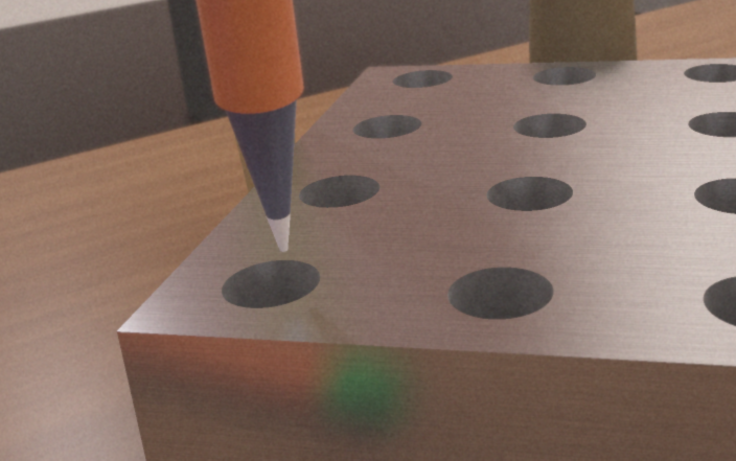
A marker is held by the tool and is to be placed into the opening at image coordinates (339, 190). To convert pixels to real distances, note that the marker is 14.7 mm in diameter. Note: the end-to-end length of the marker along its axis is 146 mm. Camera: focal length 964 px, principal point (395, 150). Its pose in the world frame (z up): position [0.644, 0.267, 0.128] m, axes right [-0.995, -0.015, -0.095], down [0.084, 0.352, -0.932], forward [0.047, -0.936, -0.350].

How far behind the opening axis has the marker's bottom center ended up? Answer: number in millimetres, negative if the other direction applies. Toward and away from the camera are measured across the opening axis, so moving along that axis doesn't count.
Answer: -42
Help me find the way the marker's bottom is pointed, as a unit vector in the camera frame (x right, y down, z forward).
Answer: [0.07, 0.86, 0.51]
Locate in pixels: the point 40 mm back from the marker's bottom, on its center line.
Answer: (252, 48)
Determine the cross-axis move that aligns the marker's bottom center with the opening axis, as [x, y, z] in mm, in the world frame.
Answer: [-6.3, -43.2, 0.0]
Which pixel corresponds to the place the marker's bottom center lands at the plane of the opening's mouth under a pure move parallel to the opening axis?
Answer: (289, 285)
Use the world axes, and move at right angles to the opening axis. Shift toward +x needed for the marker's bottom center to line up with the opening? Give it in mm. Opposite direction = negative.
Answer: -6
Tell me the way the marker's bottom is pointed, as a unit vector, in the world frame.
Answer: [0.03, -0.18, -0.98]
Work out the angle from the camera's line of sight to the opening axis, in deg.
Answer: 68°
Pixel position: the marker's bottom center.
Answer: (283, 249)
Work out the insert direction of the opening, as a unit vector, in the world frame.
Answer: [0.00, 0.00, -1.00]
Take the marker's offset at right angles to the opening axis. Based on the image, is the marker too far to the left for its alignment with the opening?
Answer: Yes
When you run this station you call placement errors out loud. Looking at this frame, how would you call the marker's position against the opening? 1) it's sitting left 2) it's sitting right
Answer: 1
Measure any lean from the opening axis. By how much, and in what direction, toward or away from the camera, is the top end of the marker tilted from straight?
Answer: 10° toward the camera
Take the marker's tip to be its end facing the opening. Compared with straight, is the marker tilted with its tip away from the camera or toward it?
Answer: It's tilted with its tip away from the camera.
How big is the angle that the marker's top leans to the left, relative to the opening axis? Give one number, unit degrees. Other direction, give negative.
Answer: 0
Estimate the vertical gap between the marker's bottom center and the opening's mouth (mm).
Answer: 7 mm
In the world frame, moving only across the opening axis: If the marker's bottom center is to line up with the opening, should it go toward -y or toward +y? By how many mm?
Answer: -y, 43 mm
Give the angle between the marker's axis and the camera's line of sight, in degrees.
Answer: 54°
